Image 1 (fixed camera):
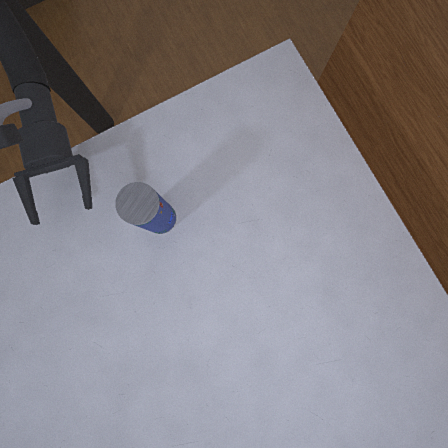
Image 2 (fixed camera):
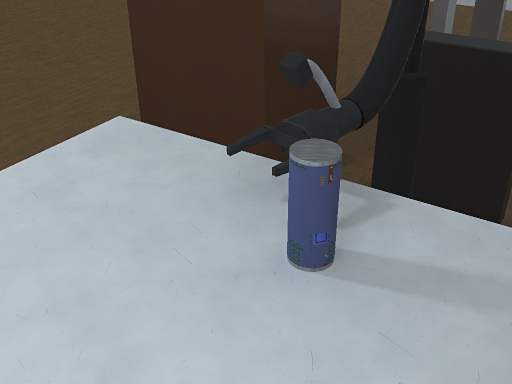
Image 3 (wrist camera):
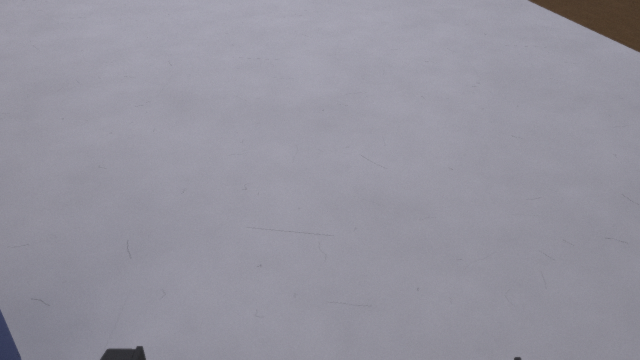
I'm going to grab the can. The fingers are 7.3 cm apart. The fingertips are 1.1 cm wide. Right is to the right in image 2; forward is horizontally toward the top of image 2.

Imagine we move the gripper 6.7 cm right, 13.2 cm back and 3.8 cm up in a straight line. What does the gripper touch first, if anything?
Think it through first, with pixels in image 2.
Path of the gripper's tip: [250, 161] to [315, 188]
Height above the table: 6.4 cm to 10.2 cm
After 6.5 cm, a finger hits the can at [304, 179].
Answer: The can
